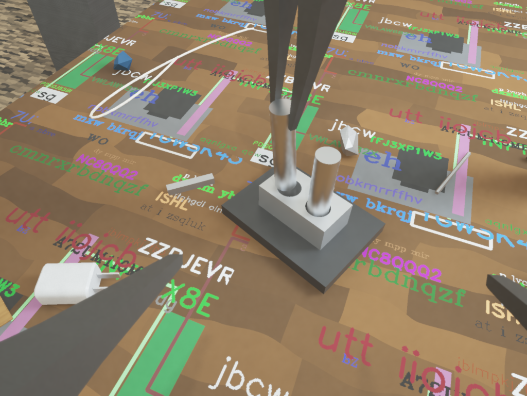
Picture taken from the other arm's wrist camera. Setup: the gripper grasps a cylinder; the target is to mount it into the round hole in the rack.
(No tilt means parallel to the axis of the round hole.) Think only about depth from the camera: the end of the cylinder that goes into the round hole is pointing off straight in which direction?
Away from the camera
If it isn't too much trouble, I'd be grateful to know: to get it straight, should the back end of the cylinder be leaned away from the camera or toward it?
Away
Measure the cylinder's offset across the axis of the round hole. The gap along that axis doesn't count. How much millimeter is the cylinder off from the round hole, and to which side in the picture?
3.7 mm to the left
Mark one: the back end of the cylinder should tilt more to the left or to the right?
right
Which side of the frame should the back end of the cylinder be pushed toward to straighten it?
Right
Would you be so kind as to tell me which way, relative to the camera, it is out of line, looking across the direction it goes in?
Away from the camera
